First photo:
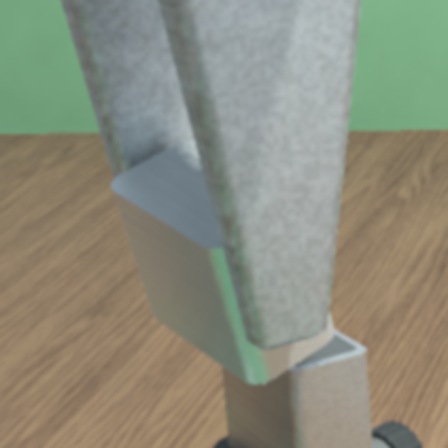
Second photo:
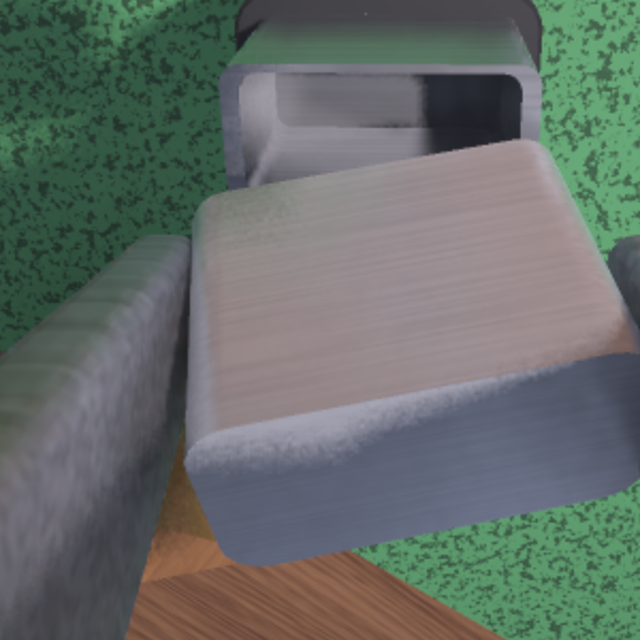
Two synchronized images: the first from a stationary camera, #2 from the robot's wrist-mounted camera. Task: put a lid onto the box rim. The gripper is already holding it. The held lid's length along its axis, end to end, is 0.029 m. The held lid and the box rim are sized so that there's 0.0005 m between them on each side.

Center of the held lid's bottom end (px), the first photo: (242, 323)
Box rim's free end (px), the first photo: (289, 335)
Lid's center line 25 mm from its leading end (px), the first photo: (208, 208)
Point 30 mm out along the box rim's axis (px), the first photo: (277, 178)
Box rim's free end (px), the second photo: (380, 136)
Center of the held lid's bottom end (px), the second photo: (382, 236)
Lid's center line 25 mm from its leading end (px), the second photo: (424, 430)
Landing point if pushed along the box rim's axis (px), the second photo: (383, 217)
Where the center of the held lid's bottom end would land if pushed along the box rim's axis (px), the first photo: (244, 348)
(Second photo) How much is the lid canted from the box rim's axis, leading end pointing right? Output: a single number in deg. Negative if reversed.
-12
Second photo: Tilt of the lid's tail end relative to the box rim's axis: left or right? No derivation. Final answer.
Right
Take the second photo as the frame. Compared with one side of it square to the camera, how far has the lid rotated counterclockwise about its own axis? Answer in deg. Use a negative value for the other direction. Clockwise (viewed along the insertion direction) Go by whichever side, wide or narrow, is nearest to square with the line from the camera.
-3
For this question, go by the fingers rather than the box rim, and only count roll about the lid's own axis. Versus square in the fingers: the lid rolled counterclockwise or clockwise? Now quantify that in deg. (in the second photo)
Counterclockwise, 6 deg
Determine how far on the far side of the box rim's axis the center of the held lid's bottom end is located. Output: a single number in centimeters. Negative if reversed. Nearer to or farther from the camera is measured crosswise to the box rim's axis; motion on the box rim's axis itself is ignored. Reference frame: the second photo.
0.91
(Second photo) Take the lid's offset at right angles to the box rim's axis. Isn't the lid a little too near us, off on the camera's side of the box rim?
No
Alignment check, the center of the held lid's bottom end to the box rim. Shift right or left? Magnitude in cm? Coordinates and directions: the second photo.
Left, 0.12 cm
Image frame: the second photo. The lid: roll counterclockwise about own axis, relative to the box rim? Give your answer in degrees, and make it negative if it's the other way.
7
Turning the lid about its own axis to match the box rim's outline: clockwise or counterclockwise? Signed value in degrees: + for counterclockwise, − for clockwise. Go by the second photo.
-7
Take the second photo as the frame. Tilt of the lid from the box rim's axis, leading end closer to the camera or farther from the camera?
Closer
